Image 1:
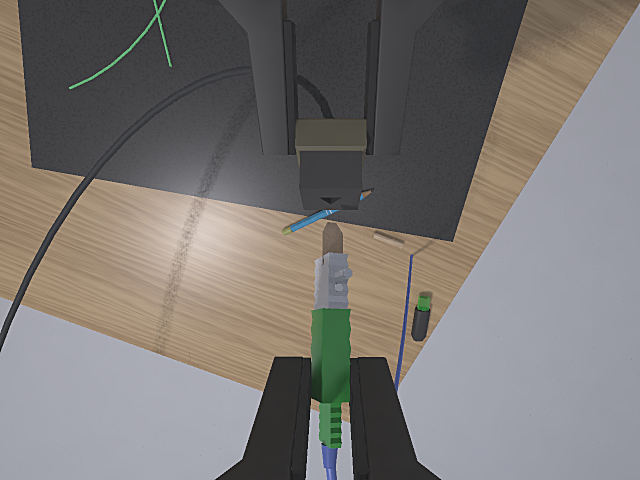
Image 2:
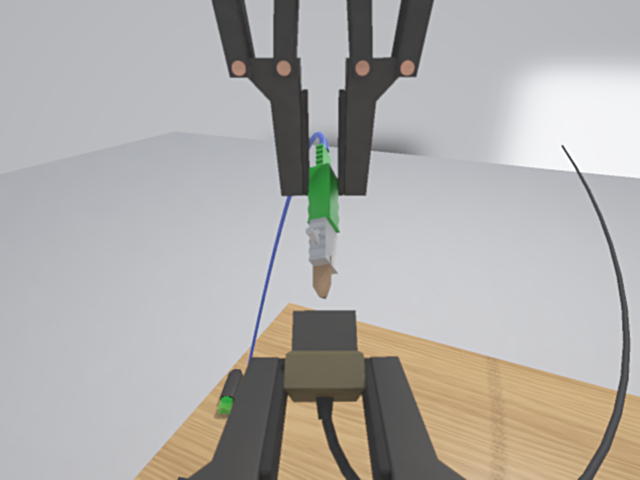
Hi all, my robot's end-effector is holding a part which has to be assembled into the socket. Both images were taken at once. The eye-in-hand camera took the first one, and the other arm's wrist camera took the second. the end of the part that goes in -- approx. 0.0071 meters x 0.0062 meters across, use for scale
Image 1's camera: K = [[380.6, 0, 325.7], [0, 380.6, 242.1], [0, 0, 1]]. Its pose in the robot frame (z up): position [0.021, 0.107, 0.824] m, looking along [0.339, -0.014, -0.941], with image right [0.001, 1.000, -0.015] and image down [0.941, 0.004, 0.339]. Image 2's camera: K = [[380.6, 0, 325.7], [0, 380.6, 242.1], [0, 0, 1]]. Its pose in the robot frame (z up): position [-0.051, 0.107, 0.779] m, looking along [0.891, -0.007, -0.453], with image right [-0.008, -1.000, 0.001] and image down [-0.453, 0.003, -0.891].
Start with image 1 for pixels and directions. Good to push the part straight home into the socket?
No. Twist the part 20 degrees counterclockwise, as seen from its rear end. Then push it straight in.
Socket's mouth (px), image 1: [330, 200]
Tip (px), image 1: [330, 223]
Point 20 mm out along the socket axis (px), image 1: [330, 258]
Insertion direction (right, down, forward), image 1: [0.01, -0.97, 0.24]
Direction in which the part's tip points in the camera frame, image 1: [0.01, -0.97, 0.24]
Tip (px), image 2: [324, 297]
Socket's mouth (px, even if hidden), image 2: [324, 320]
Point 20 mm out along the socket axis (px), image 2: [324, 266]
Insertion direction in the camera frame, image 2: [0.01, 0.87, -0.49]
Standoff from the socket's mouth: 8.1 mm
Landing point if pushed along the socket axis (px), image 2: [324, 320]
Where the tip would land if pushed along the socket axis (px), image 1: [330, 200]
